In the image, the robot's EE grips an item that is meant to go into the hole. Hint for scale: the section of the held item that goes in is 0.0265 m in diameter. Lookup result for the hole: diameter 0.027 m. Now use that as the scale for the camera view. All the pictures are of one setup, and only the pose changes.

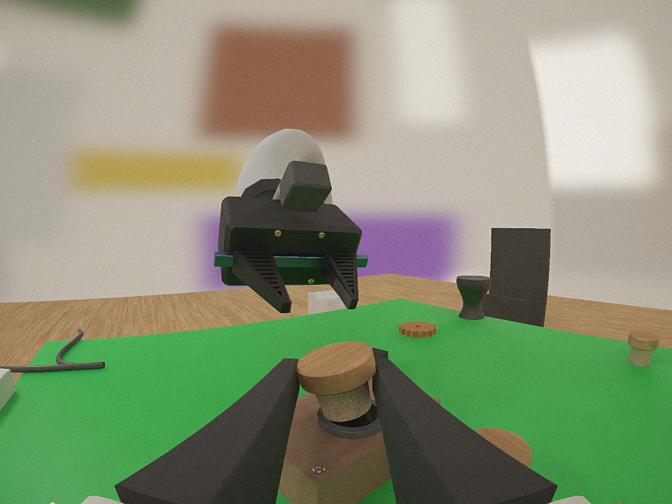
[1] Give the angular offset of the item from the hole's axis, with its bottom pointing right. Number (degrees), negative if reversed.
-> +13
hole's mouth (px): (352, 412)
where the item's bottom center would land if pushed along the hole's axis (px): (347, 412)

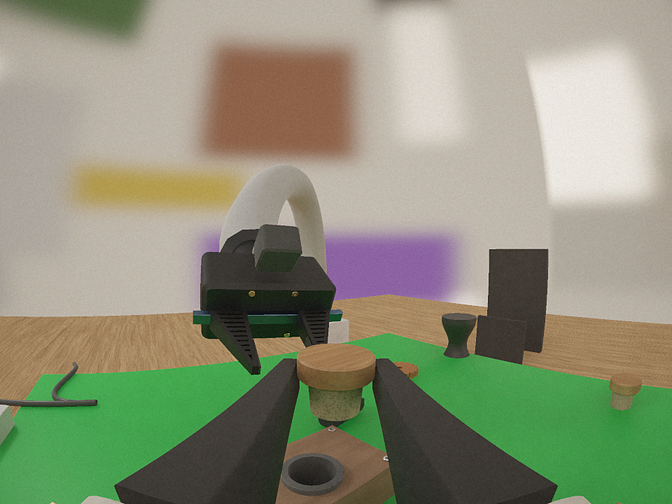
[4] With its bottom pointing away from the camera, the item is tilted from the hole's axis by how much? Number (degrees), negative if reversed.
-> +1
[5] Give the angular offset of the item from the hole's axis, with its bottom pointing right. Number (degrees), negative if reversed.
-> -1
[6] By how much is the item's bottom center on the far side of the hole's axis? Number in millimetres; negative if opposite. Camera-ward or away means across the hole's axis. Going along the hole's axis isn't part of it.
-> -1.2
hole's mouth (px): (312, 470)
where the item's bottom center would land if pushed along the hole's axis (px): (335, 471)

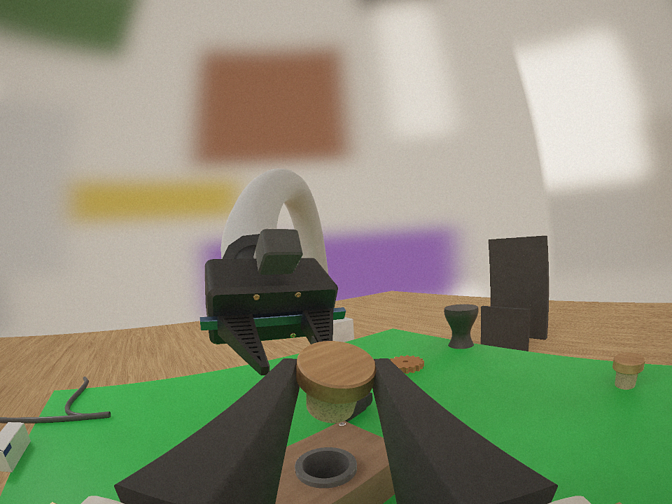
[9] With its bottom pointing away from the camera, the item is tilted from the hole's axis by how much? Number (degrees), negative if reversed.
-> +17
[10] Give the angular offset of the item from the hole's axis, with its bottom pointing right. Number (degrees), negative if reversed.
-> -9
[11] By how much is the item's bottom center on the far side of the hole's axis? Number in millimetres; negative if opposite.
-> -3.4
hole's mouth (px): (325, 463)
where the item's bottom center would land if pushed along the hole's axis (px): (335, 466)

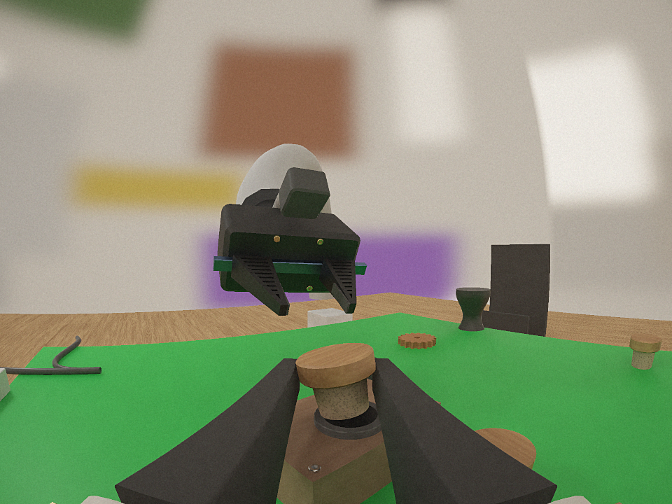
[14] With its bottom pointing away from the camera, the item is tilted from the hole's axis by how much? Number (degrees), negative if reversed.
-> -3
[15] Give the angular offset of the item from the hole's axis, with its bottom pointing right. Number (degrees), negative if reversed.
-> +10
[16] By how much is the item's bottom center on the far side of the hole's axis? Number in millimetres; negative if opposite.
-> +1.4
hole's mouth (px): (350, 413)
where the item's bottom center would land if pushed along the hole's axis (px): (344, 412)

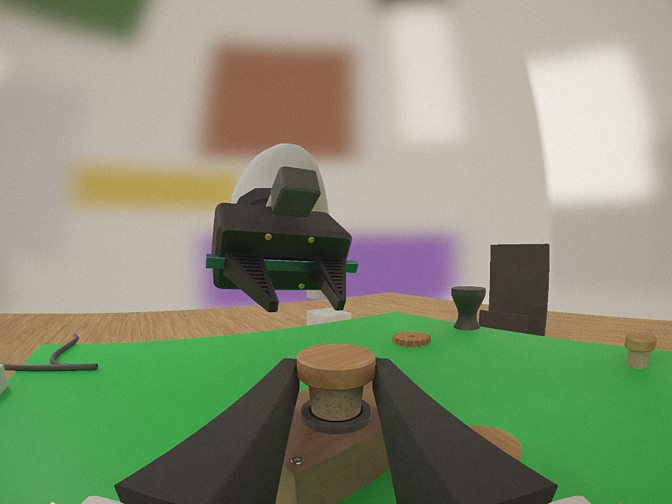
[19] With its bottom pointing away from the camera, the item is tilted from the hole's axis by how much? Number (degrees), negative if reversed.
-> 0
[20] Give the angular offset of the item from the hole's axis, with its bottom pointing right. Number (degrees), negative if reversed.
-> 0
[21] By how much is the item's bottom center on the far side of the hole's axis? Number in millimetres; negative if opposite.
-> 0.0
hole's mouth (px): (336, 408)
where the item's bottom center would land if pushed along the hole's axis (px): (336, 408)

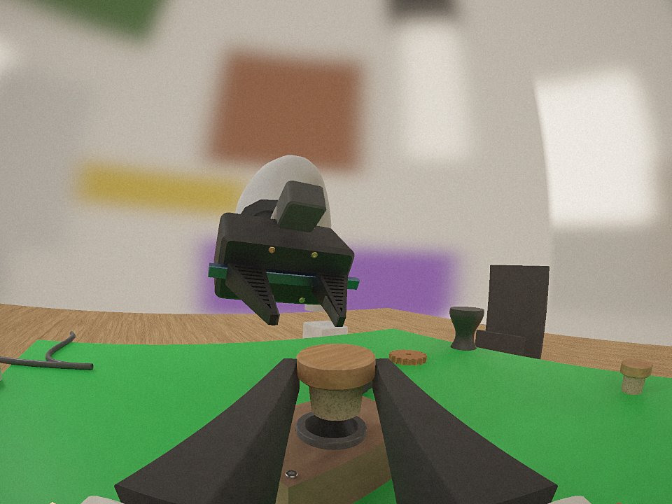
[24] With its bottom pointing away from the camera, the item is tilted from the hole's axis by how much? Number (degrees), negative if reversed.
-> +2
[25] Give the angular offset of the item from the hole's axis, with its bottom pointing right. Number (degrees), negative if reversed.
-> +3
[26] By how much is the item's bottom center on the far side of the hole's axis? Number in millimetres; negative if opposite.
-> +1.6
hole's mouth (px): (331, 424)
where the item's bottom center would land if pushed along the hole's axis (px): (335, 423)
